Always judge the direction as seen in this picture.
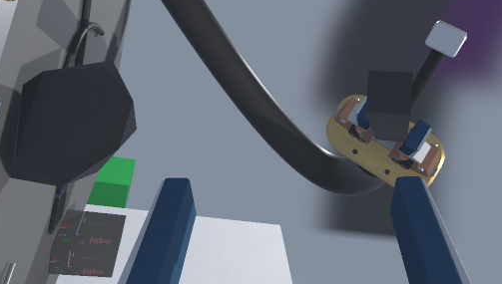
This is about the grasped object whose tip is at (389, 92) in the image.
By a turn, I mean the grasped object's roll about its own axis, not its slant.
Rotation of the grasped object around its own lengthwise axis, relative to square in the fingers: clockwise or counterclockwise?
counterclockwise
